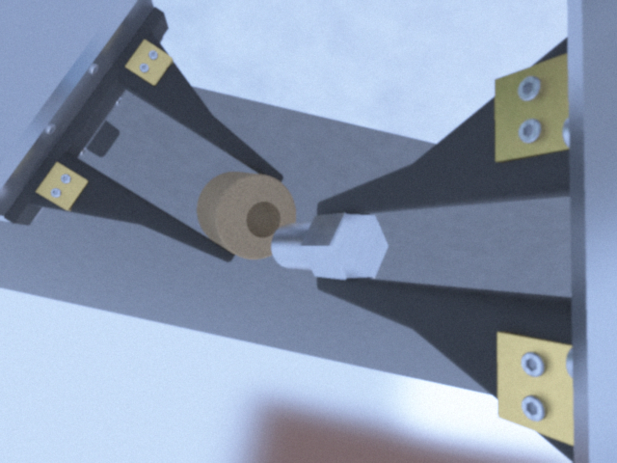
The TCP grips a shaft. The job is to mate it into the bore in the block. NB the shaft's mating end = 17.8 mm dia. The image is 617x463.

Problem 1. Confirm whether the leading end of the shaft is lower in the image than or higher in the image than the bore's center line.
lower

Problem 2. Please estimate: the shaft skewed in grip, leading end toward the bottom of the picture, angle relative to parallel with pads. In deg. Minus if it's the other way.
0

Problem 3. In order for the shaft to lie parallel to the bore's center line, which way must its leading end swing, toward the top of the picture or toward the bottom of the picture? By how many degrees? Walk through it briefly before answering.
Leading end at [289, 245]
30 mm back along its center line: [332, 245]
If it were straight, that would be at [327, 261]
The difference has a component of 16.5 px toward the top of the picture
At about 2.91 px/mm, that's 16.5 / 2.91 = 5.7 mm
Its back end leans asin(5.7 / 30) = 11° that way, so its leading end points toward the bottom of the picture
Final answer: up, 11°

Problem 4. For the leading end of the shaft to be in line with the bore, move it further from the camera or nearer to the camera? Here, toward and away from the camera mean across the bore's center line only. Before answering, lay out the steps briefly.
Leading end at [289, 245], bore at [263, 219]
Gap along the axis ≈ 49.9 mm
Pushed straight in, it lands at [246, 227]
Its miss has a component of 12.8 px nearer to the camera
Scale that way ≈ 1.85 px/mm
Offset = 12.8 / 1.85 = 6.9 mm
Final answer: further

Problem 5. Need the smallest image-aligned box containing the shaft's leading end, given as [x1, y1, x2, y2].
[272, 226, 306, 265]

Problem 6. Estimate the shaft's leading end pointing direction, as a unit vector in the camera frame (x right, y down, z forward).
[-0.53, 0.03, 0.85]

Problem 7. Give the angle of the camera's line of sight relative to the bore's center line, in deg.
23°

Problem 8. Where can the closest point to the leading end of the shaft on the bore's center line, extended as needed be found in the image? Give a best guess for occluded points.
[309, 235]

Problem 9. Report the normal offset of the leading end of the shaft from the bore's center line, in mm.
9.7 mm
